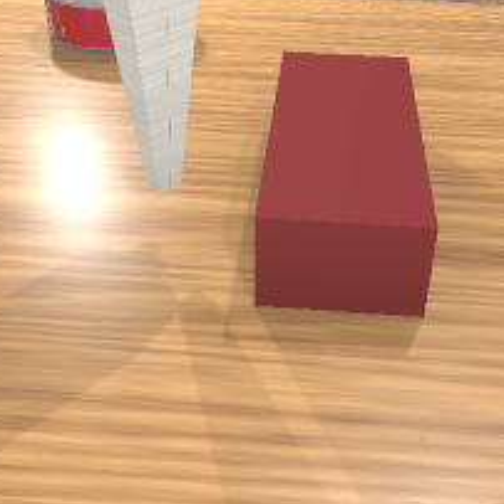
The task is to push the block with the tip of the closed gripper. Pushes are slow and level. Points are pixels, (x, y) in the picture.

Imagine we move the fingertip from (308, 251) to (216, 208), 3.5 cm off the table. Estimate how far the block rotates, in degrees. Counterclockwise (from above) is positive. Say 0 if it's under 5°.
-15
